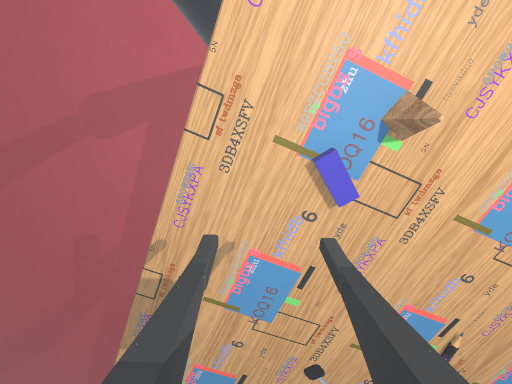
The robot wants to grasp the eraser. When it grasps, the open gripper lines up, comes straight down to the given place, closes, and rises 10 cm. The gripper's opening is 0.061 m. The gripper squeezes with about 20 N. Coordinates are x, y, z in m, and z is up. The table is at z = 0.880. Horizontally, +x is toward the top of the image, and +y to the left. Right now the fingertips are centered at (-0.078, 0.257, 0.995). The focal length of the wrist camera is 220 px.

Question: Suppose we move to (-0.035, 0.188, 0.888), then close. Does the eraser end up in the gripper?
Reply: No.

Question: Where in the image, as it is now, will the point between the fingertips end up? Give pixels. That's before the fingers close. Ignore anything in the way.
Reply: (334, 144)
